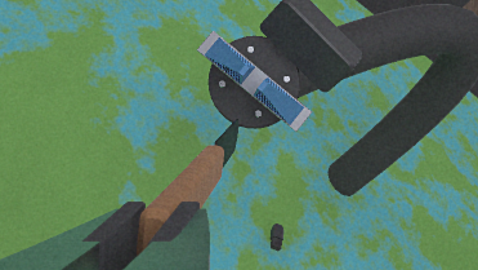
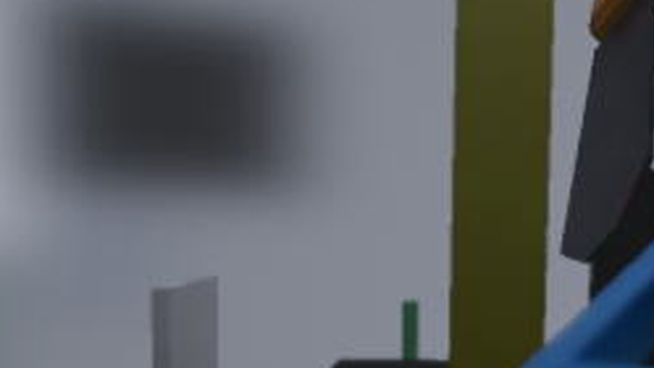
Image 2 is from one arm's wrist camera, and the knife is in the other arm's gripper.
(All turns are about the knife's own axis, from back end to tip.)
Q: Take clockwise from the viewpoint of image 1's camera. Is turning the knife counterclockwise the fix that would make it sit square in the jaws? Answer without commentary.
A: yes
